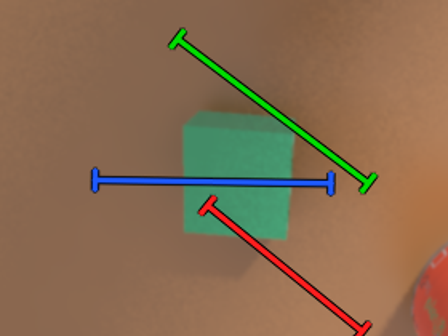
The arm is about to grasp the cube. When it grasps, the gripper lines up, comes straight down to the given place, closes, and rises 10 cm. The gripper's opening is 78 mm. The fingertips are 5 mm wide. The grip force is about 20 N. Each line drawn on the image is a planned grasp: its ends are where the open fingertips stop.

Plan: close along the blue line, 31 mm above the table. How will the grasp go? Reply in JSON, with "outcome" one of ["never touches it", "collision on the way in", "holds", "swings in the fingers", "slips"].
{"outcome": "holds"}
